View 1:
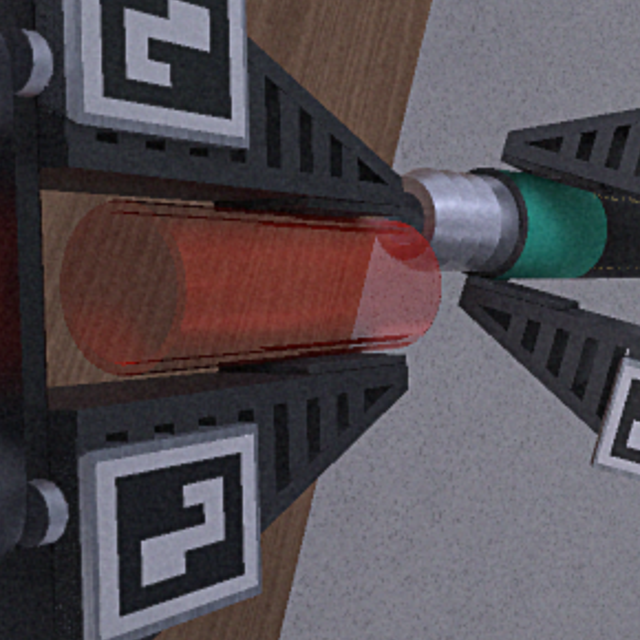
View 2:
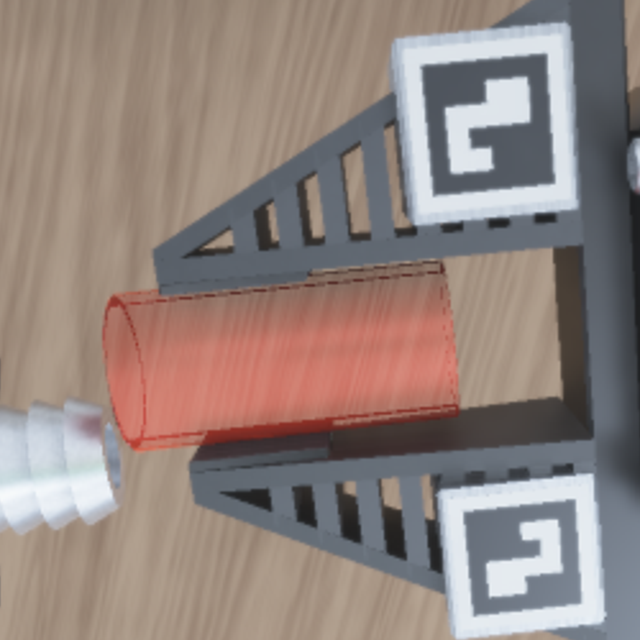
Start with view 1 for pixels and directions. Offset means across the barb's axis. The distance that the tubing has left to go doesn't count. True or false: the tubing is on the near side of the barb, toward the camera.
True
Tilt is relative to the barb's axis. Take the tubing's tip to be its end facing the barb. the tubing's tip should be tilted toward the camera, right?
yes
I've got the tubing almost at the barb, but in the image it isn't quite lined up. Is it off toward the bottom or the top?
bottom
